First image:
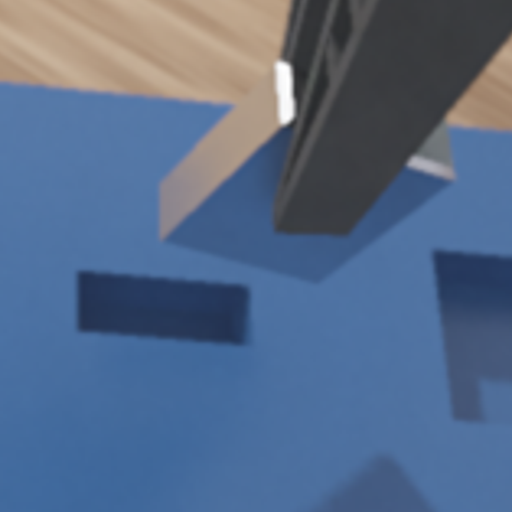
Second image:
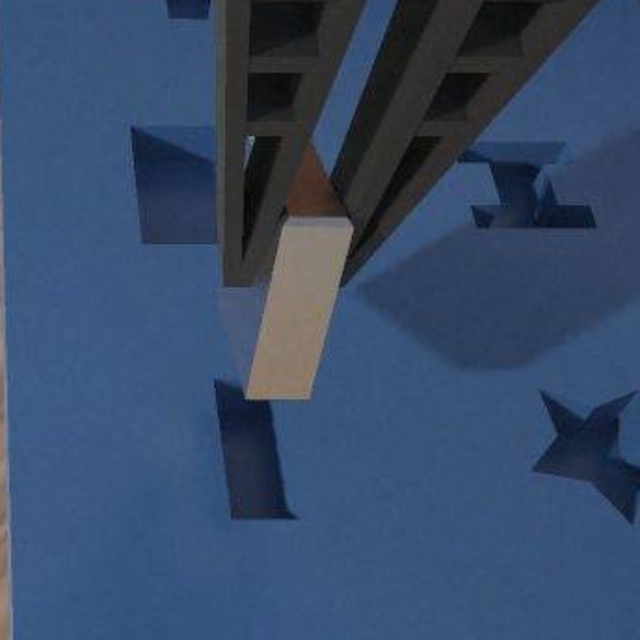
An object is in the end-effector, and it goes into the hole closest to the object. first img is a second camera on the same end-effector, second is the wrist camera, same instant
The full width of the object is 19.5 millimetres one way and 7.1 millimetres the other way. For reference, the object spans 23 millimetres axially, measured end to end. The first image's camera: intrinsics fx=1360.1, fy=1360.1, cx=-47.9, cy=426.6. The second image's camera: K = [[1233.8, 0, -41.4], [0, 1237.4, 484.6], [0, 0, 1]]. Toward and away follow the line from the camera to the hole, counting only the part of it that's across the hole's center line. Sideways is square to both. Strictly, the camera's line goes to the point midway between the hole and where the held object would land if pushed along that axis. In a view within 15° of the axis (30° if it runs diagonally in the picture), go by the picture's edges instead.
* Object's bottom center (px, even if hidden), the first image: [235, 237]
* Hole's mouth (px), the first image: [164, 307]
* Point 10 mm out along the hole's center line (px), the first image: [185, 262]
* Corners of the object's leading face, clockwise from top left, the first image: [161, 194], [304, 235], [307, 280], [162, 240]
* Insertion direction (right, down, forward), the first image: [-0.10, 0.42, 0.90]
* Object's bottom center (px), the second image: [259, 352]
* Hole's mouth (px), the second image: [255, 447]
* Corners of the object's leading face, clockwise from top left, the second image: [222, 307], [269, 308], [300, 400], [249, 400]
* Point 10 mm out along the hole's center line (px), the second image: [273, 400]
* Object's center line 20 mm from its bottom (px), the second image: [293, 197]
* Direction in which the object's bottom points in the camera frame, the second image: [-0.02, 0.74, 0.67]
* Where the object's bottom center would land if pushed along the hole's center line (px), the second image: [237, 415]
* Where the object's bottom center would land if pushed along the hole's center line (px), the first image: [203, 299]

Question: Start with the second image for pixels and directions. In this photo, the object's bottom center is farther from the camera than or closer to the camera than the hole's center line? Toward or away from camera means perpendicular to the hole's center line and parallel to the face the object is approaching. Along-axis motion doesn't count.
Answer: Farther

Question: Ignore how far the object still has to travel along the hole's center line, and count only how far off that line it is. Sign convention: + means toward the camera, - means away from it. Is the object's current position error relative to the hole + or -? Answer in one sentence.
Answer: The error is -.

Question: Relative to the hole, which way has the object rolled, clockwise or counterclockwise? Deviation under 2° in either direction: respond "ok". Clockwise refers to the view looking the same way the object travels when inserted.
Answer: ok

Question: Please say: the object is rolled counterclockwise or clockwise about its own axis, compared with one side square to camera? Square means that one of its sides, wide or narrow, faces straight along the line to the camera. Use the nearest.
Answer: Counterclockwise

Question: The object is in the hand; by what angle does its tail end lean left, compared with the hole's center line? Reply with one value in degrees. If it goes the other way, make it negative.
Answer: 6

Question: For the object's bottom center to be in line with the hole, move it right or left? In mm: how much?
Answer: Right, 3.3 mm

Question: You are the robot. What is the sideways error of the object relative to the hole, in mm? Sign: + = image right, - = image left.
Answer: -3.3 mm

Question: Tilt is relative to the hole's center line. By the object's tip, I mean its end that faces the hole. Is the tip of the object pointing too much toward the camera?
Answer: Yes

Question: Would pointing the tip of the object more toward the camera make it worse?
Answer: Yes
